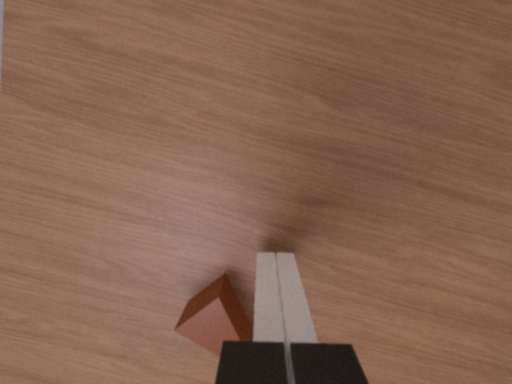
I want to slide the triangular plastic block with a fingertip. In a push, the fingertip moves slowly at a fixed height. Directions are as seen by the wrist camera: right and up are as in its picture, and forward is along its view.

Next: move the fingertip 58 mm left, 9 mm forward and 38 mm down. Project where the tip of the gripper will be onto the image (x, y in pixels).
[194, 307]

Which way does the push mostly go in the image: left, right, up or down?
left

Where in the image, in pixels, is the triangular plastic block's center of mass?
[221, 319]

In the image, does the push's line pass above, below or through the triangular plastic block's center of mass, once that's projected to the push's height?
Above it

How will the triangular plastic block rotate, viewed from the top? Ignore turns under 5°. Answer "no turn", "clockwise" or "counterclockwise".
counterclockwise

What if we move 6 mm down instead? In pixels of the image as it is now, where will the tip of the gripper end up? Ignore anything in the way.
[275, 268]

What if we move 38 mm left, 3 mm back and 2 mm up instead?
[219, 258]

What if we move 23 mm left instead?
[241, 259]

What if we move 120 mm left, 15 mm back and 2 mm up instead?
[84, 265]
